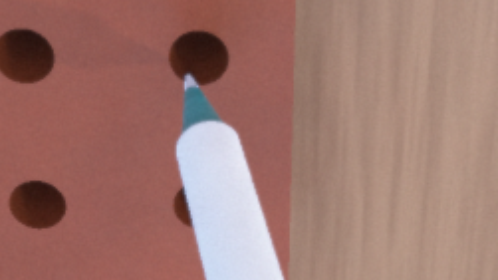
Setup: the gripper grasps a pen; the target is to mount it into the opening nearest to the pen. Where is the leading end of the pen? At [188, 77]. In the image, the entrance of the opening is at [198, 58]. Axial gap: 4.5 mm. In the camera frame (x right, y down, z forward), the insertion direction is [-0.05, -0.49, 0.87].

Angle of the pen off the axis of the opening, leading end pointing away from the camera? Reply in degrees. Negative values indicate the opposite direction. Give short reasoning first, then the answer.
Leading end at [188, 77]
50 mm back along its center line: [236, 248]
If it were straight, that would be at [172, 225]
The difference has a component of 21.1 px further from the camera
At about 5.69 px/mm, that's 21.1 / 5.69 = 3.7 mm
Its rear end leans asin(3.7 / 50) = 4° that way, so its leading end points nearer to the camera
=> -4

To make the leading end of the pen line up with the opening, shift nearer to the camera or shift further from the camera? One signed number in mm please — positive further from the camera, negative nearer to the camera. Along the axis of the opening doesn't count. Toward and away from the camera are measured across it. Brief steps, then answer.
Leading end at [188, 77], opening at [198, 58]
Gap along the axis ≈ 4.5 mm
Pushed straight in, it lands at [189, 66]
Its miss has a component of 9.2 px further from the camera
Scale that way ≈ 4.93 px/mm
Offset = 9.2 / 4.93 = 1.9 mm
=> -1.9
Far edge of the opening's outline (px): [196, 85]
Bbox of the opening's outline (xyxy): [168, 30, 228, 85]
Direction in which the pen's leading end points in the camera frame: [-0.23, -0.56, 0.79]
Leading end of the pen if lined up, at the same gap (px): [197, 68]
